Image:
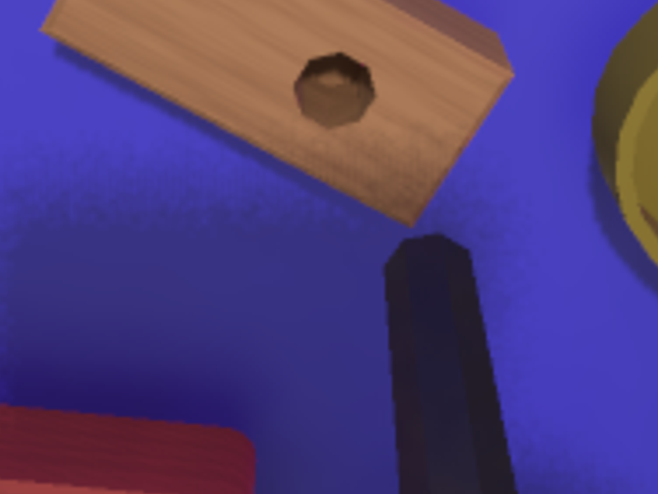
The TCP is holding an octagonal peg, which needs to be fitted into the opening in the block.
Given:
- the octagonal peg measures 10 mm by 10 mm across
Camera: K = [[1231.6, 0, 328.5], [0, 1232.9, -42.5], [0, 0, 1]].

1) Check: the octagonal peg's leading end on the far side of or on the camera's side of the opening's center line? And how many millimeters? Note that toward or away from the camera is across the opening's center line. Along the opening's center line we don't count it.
7.7 mm to the far side
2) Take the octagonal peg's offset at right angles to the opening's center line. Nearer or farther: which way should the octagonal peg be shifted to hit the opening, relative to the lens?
Nearer
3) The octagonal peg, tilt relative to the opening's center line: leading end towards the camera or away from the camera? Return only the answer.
towards
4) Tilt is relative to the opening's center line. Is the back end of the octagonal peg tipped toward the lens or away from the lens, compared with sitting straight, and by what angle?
Away from the lens, 2.1°
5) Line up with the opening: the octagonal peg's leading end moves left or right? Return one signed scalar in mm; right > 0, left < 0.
-9.7
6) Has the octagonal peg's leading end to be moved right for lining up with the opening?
no
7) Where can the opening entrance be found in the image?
(334, 91)
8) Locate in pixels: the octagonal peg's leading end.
(429, 272)
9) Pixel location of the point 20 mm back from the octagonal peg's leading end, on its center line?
(444, 383)
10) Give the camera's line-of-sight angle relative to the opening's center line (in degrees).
22.0
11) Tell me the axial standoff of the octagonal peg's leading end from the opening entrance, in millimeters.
38.8
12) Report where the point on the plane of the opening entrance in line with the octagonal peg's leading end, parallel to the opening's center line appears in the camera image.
(406, 134)
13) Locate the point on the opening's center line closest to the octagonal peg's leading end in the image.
(339, 220)
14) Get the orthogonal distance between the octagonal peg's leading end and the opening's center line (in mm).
12.4
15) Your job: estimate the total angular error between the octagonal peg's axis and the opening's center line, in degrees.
2.3
